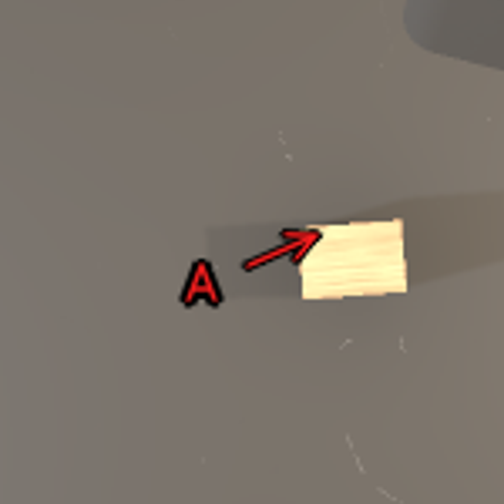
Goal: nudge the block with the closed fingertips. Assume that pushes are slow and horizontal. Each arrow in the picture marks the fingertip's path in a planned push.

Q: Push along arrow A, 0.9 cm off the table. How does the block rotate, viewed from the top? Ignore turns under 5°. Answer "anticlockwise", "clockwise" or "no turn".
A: clockwise

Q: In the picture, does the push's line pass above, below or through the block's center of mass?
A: Above it

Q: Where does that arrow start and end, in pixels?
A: From [247, 265] to [315, 235]
